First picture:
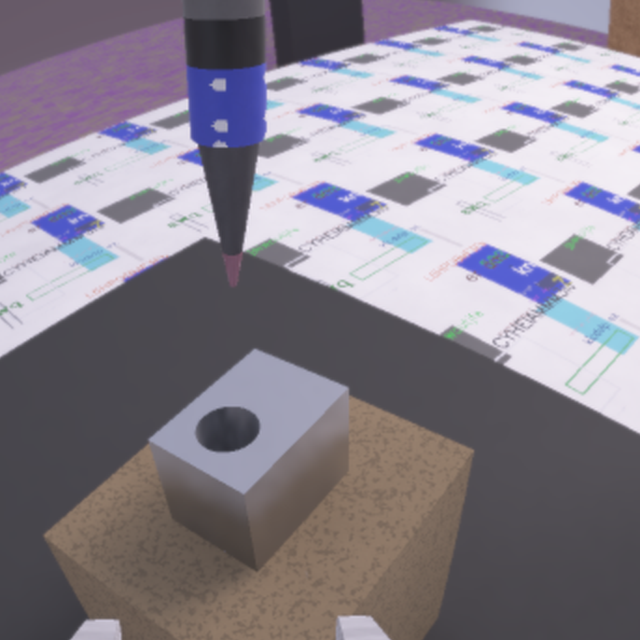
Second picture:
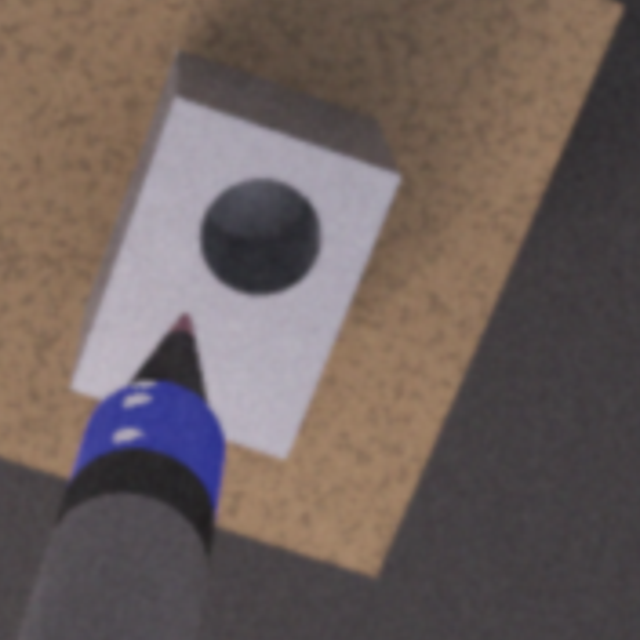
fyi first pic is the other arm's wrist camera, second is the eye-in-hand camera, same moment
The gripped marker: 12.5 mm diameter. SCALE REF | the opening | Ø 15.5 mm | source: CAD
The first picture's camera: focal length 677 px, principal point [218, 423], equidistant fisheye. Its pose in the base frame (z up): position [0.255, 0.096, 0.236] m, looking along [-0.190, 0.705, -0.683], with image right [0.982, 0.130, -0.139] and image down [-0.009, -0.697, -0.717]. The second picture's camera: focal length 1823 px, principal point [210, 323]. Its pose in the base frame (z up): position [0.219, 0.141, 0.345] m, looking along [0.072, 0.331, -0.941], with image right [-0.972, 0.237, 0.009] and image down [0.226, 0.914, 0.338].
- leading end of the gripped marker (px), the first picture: [233, 285]
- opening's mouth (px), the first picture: [227, 428]
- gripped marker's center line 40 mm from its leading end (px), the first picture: [226, 71]
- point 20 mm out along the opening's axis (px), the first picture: [215, 362]
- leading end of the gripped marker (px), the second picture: [185, 318]
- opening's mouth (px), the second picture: [260, 237]
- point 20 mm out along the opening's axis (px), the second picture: [266, 288]
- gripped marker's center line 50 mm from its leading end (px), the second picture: [126, 567]
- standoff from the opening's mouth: 44.0 mm
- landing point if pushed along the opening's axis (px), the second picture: [187, 200]
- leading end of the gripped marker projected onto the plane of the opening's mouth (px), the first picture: [257, 450]
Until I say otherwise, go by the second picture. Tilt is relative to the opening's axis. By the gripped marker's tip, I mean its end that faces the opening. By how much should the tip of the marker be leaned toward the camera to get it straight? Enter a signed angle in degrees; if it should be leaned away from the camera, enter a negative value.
-3°
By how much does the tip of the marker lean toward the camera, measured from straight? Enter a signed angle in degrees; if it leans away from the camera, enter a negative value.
3°
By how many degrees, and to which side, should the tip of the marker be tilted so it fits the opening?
5° to the left
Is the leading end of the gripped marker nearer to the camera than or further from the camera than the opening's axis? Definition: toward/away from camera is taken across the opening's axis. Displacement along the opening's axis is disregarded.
nearer
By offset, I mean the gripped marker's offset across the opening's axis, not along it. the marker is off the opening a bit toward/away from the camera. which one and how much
toward, 5.5 mm
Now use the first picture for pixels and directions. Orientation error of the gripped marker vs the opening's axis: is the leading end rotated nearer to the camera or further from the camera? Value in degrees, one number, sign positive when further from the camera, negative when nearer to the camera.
0
